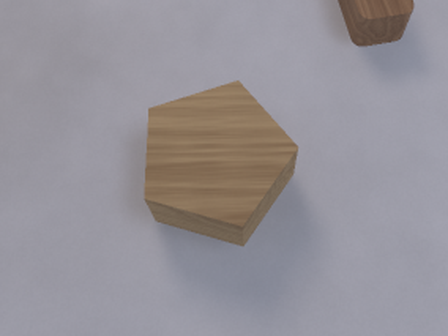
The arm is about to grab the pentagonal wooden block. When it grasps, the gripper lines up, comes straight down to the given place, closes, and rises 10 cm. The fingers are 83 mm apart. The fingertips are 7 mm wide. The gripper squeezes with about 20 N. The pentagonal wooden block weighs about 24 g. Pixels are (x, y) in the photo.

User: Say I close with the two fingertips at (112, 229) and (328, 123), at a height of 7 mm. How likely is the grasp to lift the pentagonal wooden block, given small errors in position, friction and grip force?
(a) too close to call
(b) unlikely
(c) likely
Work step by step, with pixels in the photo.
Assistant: Way in: clear.
The fingers overlap it by 17 mm from their tips.
Width at the pads: 49 mm
Once gripped, the pads press on it about 5° from head-on.
Weight: about 24 g
Center of mass: (216, 164), 4 mm horizontally from the middle of where it's gripped
The pads can hold that.
Answer: c
